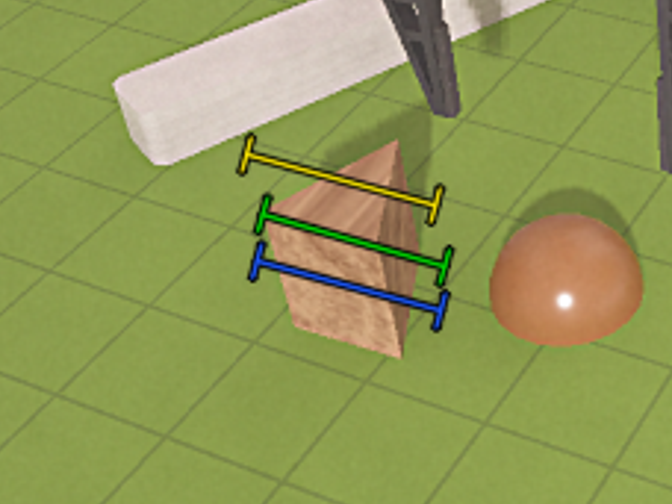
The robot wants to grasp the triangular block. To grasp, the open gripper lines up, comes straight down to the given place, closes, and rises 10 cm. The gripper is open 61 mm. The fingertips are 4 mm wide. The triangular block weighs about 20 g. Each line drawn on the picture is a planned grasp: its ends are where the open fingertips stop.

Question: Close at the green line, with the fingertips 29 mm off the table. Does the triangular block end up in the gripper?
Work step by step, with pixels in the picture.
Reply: Open fingertips: (262, 214) and (444, 266)
Way in: clear.
The fingers overlap it by 16 mm from their tips.
Width at the pads: 26 mm
Once gripped, the pads press on it about 25° from head-on.
Weight: about 20 g
Center of mass: (360, 255), 1 mm horizontally from the middle of where it's gripped
The pads can hold that.
Answer: Yes.
